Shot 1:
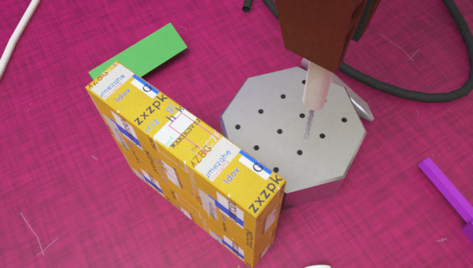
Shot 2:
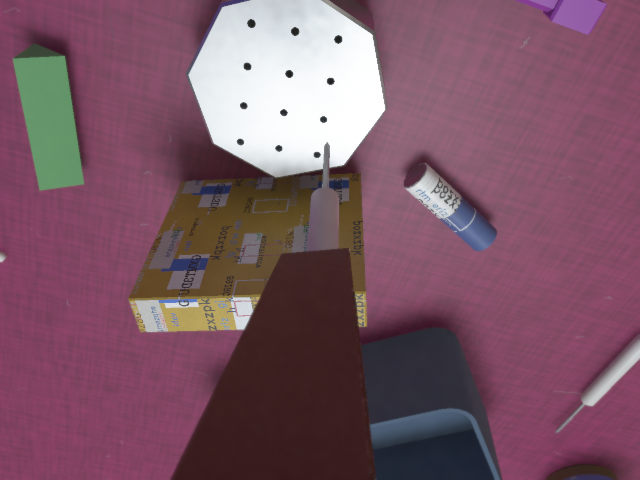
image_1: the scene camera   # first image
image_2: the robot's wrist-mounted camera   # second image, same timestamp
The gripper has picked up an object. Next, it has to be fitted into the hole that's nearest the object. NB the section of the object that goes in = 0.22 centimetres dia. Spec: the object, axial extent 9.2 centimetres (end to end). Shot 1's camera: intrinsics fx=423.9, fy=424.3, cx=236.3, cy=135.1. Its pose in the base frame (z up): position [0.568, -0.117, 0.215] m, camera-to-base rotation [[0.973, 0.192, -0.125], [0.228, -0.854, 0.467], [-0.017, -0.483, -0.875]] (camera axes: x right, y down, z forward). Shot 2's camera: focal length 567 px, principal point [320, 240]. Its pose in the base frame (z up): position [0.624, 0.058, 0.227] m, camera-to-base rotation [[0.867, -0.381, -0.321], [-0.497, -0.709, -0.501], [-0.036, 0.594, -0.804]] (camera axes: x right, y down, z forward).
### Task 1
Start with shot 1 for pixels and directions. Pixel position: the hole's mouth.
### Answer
[299, 152]
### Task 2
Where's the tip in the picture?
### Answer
[305, 140]
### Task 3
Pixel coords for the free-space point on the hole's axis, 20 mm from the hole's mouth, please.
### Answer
[304, 132]
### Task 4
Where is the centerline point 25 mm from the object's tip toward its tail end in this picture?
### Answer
[311, 114]
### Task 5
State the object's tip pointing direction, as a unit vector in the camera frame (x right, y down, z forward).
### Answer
[0.05, 0.45, 0.89]
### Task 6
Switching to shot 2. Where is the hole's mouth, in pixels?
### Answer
[323, 119]
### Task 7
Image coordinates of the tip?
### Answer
[327, 141]
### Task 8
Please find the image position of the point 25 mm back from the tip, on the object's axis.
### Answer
[325, 180]
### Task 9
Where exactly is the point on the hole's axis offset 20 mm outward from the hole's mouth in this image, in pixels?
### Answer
[321, 143]
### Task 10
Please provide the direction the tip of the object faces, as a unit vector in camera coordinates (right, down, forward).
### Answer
[0.03, -0.63, 0.77]
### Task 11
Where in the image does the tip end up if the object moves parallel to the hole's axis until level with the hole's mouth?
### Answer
[328, 122]
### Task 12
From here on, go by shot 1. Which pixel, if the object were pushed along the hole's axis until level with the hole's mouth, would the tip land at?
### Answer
[301, 156]
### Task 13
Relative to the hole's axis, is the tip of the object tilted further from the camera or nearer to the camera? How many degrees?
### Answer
3° further
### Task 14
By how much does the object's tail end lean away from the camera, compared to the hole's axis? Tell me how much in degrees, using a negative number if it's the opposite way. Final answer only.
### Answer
-3
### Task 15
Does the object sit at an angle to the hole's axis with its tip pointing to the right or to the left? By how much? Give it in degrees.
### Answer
1° right
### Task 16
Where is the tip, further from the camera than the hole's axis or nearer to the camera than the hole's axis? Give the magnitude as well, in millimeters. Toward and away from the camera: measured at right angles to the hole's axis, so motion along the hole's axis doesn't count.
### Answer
1.9 mm nearer
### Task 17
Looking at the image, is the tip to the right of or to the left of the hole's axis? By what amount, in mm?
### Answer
1.1 mm right
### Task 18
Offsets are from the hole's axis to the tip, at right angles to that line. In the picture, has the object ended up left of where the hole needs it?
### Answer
No
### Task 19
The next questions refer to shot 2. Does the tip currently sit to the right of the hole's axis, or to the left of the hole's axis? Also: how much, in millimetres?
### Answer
1.9 mm right
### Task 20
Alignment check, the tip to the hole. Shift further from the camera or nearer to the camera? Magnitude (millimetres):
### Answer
1.1 mm nearer
